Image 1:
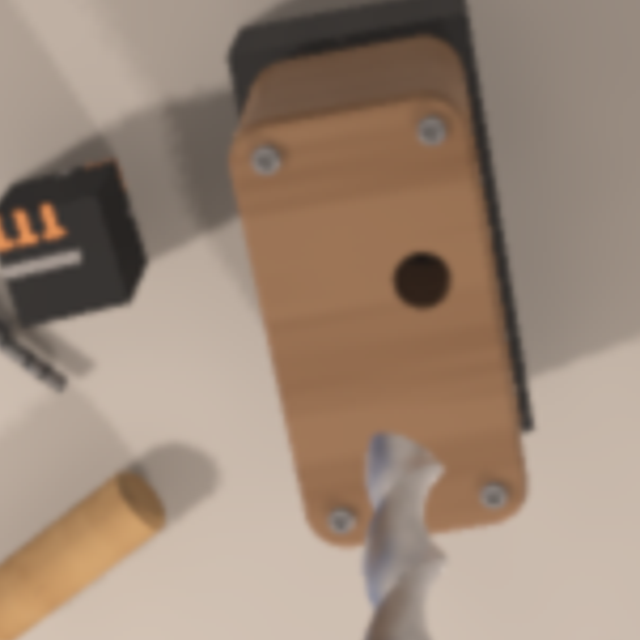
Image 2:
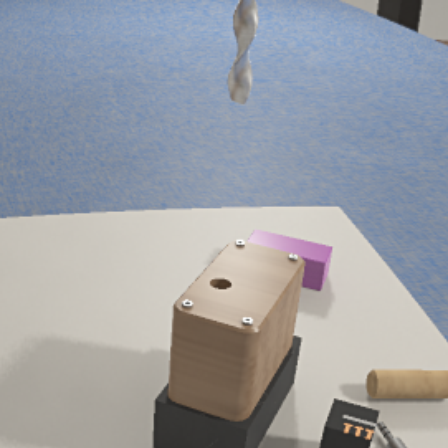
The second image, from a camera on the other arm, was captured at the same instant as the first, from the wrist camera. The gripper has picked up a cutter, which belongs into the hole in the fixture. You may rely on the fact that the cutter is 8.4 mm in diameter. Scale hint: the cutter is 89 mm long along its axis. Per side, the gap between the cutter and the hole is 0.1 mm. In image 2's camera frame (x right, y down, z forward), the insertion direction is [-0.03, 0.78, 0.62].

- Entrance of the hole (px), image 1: (422, 280)
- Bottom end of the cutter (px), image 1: (404, 455)
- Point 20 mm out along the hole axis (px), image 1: (423, 324)
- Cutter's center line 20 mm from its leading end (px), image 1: (405, 539)
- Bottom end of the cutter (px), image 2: (238, 100)
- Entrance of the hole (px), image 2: (220, 283)
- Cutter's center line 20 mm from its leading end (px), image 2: (243, 44)
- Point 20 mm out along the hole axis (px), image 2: (225, 237)
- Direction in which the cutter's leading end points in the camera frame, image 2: [-0.05, 0.80, 0.60]
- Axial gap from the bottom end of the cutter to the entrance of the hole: 75.1 mm
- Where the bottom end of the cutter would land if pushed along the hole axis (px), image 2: (221, 289)
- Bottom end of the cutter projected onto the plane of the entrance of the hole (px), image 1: (405, 256)

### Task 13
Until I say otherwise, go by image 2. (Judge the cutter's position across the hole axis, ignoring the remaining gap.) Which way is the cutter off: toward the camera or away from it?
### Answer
Toward the camera, 4.3 mm.

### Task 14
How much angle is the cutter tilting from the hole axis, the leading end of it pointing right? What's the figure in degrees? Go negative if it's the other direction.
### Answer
-1

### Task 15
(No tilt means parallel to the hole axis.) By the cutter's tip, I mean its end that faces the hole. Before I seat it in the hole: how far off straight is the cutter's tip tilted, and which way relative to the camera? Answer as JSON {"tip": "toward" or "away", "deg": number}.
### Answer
{"tip": "toward", "deg": 2}
